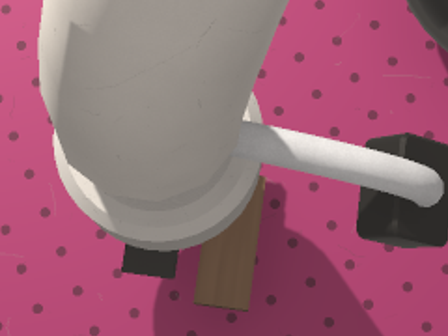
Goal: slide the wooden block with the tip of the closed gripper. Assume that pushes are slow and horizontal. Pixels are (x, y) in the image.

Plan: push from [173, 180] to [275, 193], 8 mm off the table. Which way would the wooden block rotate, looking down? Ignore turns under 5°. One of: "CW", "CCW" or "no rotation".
CW

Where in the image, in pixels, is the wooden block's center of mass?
[230, 241]

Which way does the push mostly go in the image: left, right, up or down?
right
